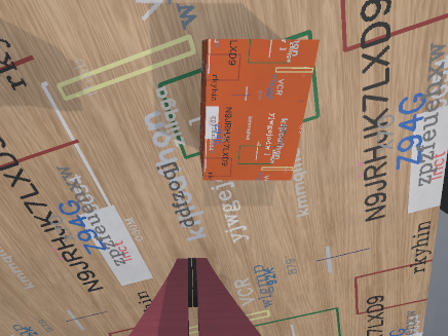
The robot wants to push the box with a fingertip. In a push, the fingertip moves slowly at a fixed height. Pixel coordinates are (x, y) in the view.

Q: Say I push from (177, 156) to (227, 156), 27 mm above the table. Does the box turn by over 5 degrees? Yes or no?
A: Yes
